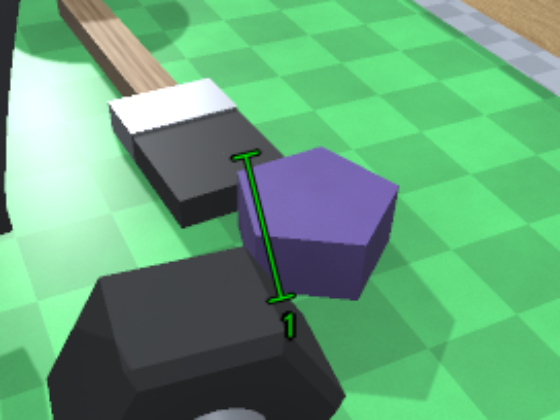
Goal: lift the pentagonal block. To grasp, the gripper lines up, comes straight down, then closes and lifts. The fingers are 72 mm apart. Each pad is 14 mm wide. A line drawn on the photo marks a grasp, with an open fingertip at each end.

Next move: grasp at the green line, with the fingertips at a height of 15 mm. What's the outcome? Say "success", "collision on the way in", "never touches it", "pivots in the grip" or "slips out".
success
